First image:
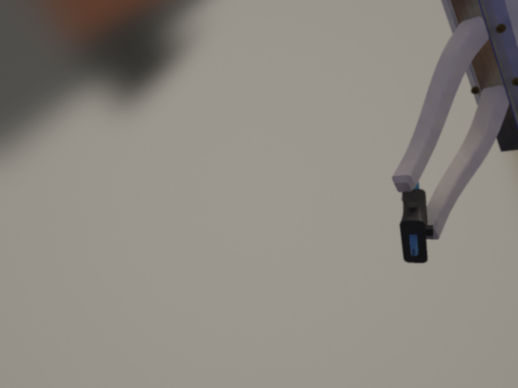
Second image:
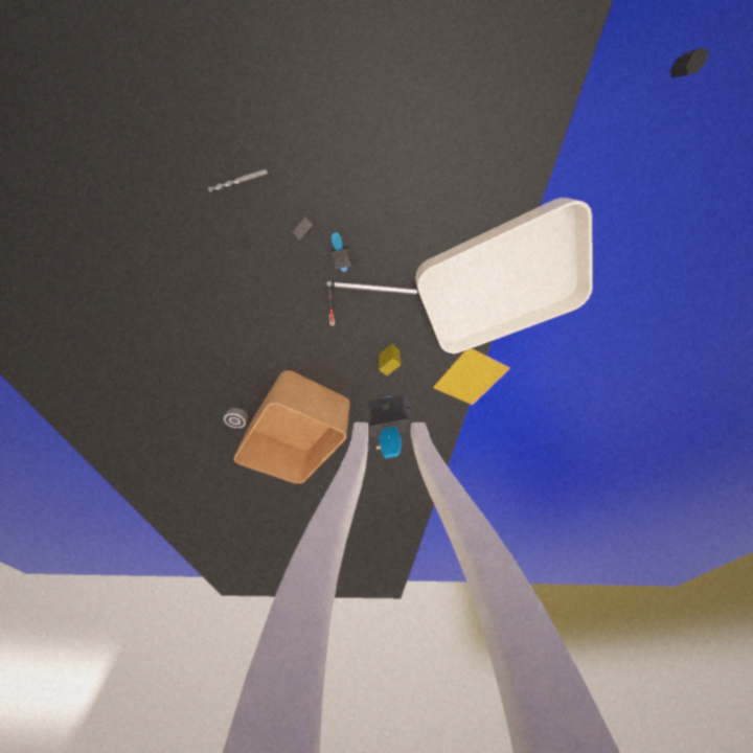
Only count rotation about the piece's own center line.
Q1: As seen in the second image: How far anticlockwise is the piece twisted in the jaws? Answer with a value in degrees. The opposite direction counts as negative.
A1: +16
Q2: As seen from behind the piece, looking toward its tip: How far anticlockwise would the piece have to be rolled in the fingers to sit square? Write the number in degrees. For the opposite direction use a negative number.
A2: -16
